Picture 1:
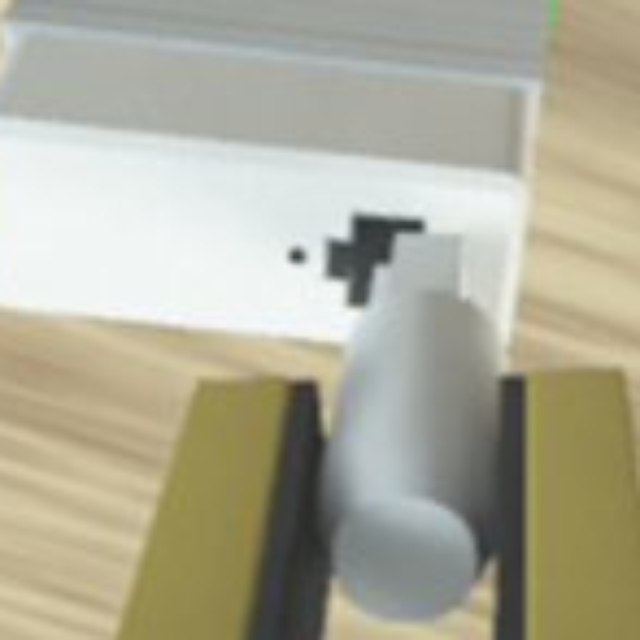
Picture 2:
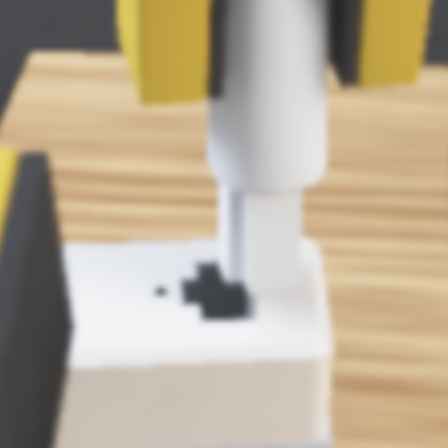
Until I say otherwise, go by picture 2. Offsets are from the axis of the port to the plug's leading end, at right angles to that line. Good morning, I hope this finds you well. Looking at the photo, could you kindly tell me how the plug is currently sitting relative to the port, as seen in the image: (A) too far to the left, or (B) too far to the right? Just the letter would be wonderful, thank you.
B
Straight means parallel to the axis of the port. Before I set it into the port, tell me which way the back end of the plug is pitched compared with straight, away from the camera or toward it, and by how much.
Away from the camera by 11°
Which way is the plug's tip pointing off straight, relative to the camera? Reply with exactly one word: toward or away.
toward
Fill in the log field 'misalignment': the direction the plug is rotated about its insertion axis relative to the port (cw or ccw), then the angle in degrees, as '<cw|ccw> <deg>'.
ccw 9
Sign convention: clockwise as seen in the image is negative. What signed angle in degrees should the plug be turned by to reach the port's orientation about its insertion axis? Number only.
-9
